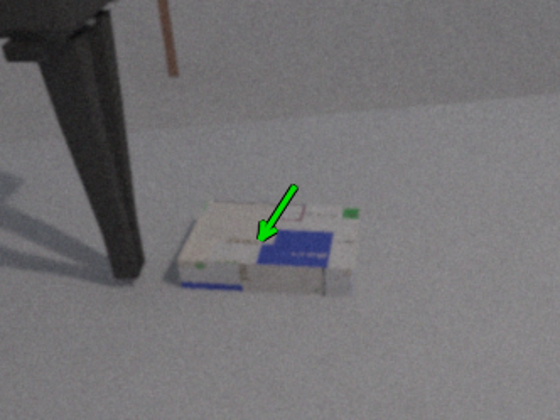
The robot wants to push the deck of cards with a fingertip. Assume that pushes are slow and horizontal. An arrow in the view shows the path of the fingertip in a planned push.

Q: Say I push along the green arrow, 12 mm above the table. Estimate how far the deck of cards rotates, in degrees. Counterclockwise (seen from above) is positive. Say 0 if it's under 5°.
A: 11
